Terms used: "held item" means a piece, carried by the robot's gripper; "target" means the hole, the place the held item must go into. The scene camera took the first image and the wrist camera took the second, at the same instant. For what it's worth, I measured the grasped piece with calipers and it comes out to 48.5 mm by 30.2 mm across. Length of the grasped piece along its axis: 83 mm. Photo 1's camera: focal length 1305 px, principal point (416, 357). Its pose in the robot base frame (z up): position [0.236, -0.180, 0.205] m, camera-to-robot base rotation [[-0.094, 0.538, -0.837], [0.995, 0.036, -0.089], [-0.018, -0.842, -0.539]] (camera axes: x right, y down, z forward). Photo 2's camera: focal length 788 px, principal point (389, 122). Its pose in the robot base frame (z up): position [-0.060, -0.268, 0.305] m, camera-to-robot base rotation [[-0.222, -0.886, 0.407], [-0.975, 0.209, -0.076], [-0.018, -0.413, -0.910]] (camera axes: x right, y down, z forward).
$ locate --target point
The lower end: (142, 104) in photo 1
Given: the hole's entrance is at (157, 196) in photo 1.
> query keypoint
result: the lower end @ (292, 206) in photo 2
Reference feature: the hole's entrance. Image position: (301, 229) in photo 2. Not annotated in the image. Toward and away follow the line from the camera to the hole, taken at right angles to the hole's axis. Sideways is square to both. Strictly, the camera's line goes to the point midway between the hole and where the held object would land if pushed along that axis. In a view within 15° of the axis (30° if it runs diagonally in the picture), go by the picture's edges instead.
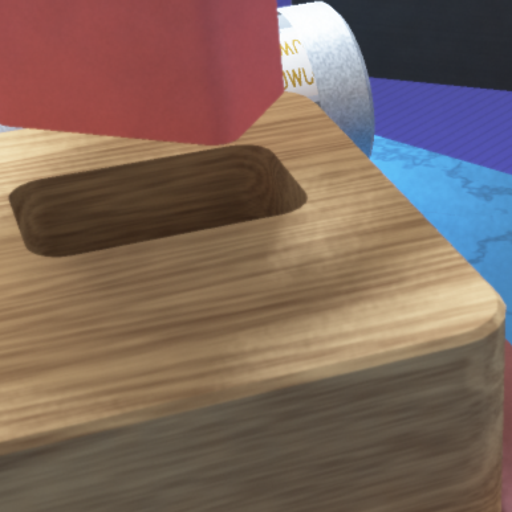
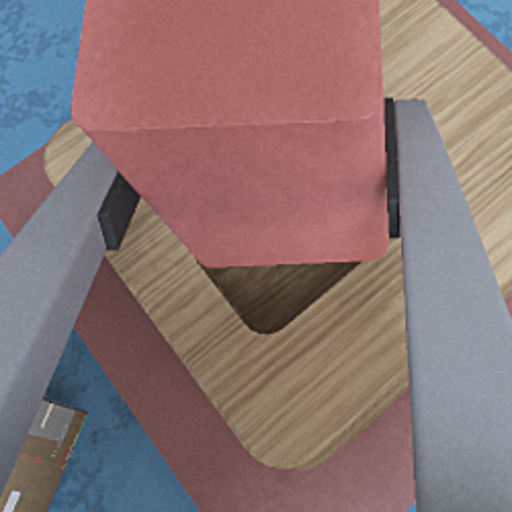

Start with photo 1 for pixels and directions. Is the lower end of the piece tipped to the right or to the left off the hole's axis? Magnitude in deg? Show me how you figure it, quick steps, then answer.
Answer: Lower end at (142, 104)
10 mm back along its center line: (135, 53)
If it were straight, that would be at (135, 53)
The difference has a component of 0.5 px to the left
At about 5.51 px/mm, that's 0.5 / 5.51 = 0.1 mm
Its top leans asin(0.1 / 10) = 1° that way, so its lower end points to the right
Answer: 1° right
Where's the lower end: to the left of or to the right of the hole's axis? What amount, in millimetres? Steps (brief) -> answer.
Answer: Lower end at (142, 104), hole at (157, 196)
Gap along the axis ≈ 19.3 mm
Pushed straight in, it lands at (155, 197)
Its miss has a component of 1.9 px to the left
Scale that way ≈ 5.16 px/mm
Offset = 1.9 / 5.16 = 0.4 mm
Answer: 0.4 mm left
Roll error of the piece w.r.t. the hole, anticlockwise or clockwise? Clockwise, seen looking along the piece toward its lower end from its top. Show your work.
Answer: Across its lower end, its midline runs from (28, 95) to (262, 115)
Matched to the hole, that would run from (12, 127) to (265, 83)
So it's rolled about 39° clockwise
Answer: clockwise
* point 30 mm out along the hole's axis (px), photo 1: (137, 49)
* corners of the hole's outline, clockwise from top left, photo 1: (3, 185), (263, 139), (318, 207), (31, 263)
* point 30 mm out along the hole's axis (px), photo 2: (286, 194)
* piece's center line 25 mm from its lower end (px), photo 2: (279, 170)
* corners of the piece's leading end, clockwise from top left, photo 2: (201, 155), (384, 147), (389, 260), (194, 268)
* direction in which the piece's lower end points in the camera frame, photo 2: [0.01, 0.42, 0.91]
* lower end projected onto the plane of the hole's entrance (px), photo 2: (301, 228)
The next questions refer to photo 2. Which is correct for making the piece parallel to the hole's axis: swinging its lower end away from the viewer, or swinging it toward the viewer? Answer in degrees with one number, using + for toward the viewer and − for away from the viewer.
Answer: 0
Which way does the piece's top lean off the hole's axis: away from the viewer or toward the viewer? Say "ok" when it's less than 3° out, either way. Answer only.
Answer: ok
